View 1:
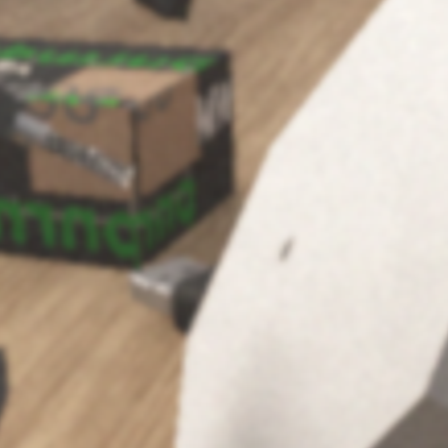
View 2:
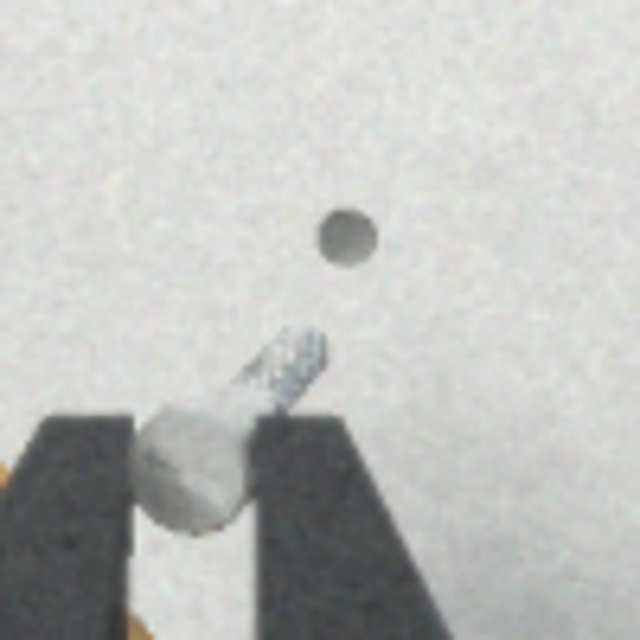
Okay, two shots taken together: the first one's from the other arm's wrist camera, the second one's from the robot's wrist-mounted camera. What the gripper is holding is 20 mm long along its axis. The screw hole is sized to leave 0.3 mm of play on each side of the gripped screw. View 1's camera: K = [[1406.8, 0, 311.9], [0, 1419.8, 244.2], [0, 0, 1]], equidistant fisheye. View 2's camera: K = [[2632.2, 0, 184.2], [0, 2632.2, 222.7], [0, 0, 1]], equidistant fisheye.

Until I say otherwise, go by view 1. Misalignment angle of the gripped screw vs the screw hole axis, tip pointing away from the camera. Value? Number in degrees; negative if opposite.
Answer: -9
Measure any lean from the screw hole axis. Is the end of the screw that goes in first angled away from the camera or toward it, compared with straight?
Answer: toward
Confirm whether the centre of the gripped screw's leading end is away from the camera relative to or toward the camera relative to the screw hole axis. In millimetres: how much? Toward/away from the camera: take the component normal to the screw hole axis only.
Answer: Away, 0.5 mm
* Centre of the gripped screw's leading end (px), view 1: [128, 177]
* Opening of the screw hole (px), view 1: [286, 249]
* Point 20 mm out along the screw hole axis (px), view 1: [139, 175]
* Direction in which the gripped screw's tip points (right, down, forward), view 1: [0.89, 0.41, 0.19]
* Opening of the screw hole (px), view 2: [347, 237]
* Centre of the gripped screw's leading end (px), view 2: [302, 350]
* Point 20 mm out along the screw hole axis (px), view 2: [317, 334]
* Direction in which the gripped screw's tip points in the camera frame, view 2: [0.29, -0.22, 0.93]
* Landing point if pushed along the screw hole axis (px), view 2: [335, 247]
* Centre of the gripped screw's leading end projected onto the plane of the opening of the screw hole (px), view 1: [282, 254]
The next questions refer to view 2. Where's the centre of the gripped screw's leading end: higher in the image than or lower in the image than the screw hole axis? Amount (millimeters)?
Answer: Lower, 0.6 mm
